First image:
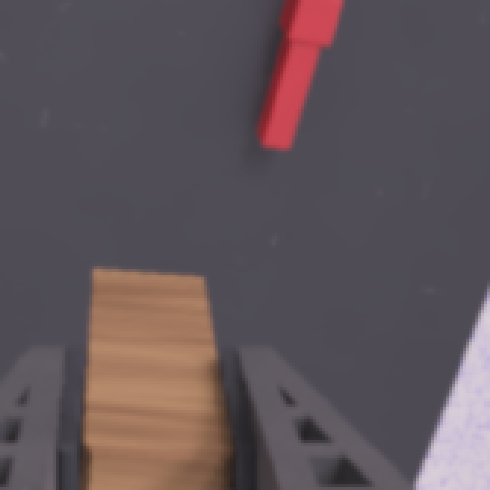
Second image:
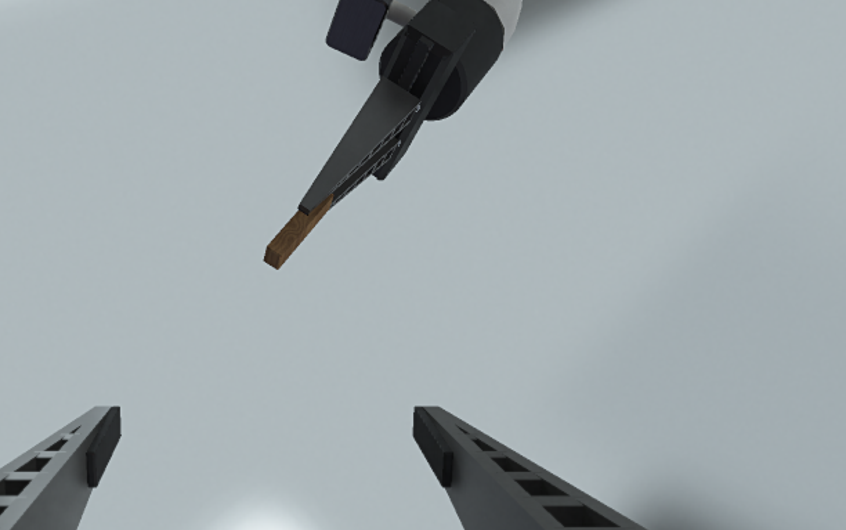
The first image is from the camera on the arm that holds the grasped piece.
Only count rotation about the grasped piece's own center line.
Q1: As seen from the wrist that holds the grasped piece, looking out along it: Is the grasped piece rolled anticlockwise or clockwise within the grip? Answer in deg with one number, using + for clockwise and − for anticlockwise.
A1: 5
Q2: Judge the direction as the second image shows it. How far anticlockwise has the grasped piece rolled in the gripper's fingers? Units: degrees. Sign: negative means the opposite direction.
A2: 5
